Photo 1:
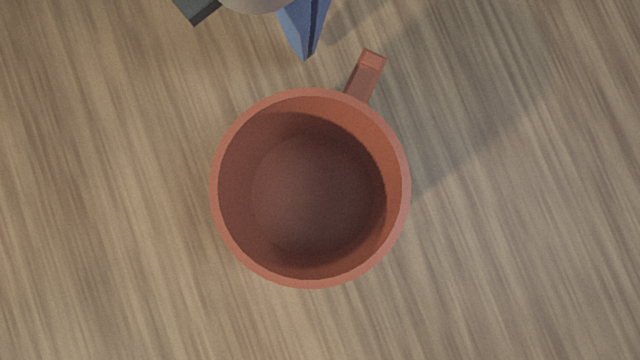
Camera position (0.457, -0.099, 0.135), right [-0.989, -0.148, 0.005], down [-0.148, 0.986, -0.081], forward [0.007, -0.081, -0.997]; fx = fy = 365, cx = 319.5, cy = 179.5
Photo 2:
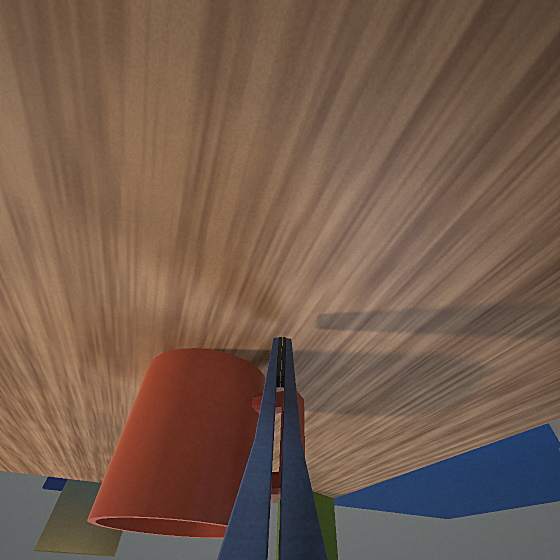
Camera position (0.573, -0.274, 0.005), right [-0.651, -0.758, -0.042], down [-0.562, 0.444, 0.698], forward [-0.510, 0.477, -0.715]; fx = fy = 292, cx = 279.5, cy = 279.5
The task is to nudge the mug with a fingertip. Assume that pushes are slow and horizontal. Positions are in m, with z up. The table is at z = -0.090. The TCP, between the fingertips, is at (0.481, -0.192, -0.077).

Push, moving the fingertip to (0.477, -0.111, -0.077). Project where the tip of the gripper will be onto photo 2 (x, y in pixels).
(188, 389)

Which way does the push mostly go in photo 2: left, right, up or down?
left

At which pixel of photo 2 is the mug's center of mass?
(204, 430)

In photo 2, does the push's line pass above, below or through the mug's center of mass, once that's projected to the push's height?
Above it

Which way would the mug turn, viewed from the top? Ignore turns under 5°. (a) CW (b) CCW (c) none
b
